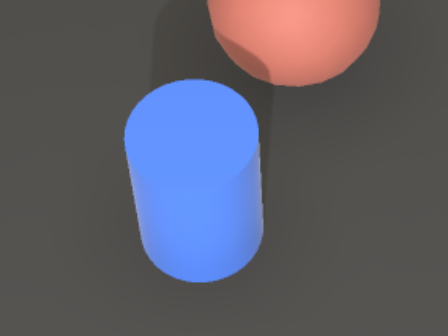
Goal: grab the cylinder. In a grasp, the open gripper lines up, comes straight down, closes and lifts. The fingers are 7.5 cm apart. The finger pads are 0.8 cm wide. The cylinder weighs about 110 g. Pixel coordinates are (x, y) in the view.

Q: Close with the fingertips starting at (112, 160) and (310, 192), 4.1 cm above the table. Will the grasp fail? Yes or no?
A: No
